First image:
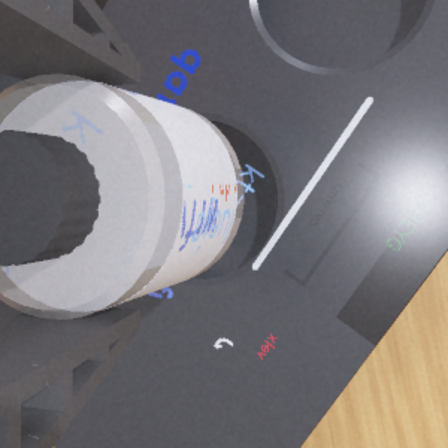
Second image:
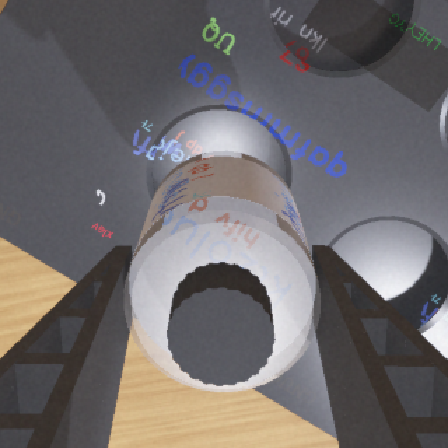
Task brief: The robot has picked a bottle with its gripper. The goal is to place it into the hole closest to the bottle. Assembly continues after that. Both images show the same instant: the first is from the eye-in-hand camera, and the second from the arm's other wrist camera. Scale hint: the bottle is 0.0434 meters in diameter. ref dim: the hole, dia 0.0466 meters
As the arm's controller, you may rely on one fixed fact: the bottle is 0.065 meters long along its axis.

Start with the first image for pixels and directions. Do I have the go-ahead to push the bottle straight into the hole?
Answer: Not yet. Tilt the bottle's rear end 2° to the near side, pivoting on its leading end. Shift the bottle 1 mm toward the bottom of the picture and 1 mm to the far side. Then slide it straight in.
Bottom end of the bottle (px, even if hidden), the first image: (160,194)
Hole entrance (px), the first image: (197,199)
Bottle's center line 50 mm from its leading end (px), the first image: (53,196)
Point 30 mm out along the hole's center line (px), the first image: (162,199)
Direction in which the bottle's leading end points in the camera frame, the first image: [0.37, -0.01, 0.93]
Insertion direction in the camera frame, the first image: [0.34, 0.00, 0.94]
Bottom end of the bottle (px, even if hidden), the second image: (223,220)
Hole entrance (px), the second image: (218,175)
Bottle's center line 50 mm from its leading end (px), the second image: (221,301)
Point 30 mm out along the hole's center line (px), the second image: (218,208)
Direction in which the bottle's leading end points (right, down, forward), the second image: [0.05, -0.20, 0.98]
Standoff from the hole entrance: 36 mm
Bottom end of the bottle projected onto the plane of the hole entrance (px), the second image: (222,179)
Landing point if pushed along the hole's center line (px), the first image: (202,194)
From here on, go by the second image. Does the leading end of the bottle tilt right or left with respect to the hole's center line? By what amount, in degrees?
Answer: Right, 1°
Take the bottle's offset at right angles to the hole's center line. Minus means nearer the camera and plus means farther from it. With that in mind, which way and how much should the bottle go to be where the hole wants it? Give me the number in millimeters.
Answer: -1 mm
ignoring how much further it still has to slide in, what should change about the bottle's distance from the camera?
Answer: make it closer
